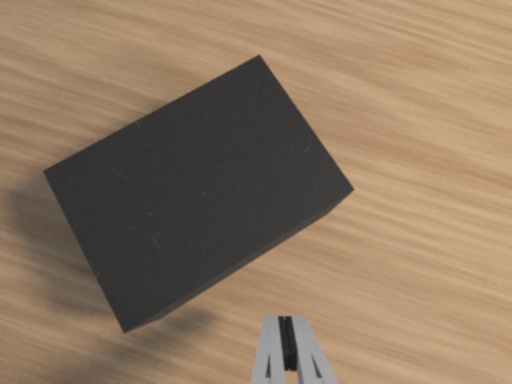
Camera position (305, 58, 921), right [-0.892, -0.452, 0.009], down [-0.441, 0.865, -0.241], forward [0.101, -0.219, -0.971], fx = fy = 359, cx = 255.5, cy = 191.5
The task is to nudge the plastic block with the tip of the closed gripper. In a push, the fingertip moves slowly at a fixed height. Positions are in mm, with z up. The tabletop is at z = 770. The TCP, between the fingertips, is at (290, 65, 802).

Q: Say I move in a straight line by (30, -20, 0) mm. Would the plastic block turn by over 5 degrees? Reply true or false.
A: false

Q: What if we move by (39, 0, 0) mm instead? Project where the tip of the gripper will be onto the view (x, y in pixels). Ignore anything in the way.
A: (176, 266)

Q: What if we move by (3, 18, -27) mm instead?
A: (250, 357)

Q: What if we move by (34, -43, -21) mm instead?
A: (252, 177)

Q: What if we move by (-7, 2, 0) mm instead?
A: (302, 341)
